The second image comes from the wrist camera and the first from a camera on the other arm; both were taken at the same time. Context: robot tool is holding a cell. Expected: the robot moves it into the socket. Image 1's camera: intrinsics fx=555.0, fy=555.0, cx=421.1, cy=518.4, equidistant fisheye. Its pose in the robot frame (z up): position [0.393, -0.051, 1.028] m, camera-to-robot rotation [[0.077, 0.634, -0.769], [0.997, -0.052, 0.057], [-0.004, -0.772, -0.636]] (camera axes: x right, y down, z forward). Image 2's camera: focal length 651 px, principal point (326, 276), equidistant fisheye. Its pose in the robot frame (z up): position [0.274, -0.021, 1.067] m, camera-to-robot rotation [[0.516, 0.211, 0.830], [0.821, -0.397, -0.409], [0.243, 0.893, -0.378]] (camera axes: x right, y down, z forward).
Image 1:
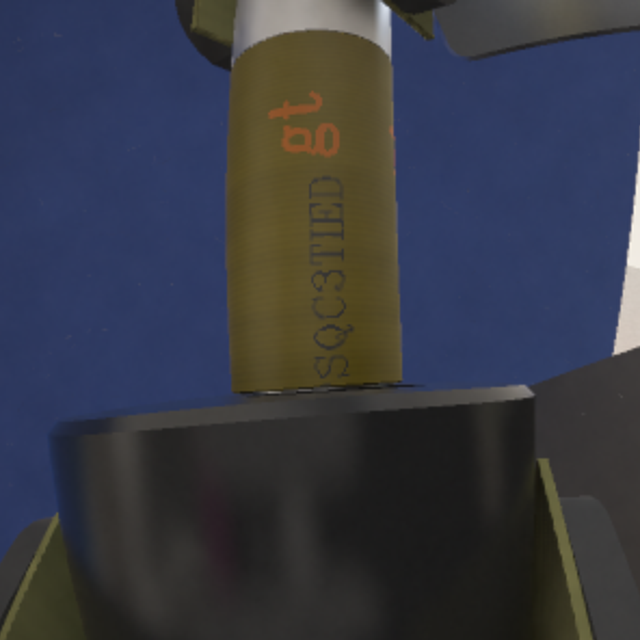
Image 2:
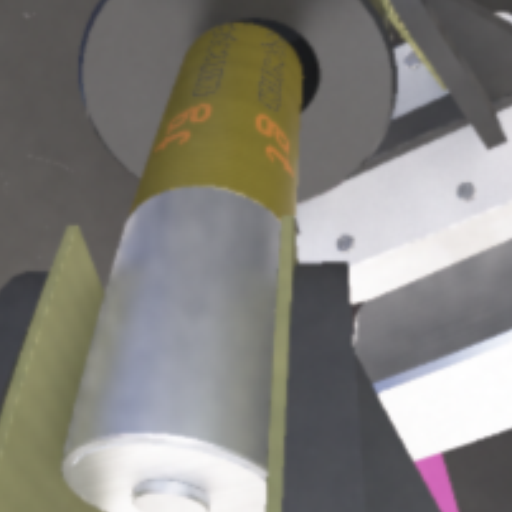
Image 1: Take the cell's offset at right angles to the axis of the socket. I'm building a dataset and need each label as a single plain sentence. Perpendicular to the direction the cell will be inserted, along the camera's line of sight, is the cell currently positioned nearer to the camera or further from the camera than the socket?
It is positioned further from the camera.

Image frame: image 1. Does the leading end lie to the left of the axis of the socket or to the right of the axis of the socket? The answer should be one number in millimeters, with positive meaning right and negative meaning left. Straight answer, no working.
-2

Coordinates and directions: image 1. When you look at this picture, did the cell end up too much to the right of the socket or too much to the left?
left

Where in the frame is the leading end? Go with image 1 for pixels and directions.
(317, 388)

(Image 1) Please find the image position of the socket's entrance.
(335, 389)

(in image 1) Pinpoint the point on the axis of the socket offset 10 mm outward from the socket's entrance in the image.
(331, 295)

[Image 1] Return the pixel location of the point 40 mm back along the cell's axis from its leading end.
(311, 58)

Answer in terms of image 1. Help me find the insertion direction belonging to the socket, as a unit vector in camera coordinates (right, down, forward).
[0.04, 0.97, 0.26]

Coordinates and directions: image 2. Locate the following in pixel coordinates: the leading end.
(241, 77)

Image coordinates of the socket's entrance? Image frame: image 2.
(257, 75)

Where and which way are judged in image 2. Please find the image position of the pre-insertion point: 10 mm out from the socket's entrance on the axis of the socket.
(251, 110)

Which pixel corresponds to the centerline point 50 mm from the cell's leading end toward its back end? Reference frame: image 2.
(192, 346)

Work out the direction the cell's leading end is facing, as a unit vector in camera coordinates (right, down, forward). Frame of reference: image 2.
[-0.01, -0.72, 0.69]

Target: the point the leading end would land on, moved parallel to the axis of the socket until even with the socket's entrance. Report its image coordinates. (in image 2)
(241, 76)

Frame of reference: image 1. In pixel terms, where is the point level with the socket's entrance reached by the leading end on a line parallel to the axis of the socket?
(317, 390)

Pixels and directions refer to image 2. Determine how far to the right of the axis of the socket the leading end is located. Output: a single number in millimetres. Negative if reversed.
-2

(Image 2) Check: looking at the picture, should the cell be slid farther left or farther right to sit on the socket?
Farther right
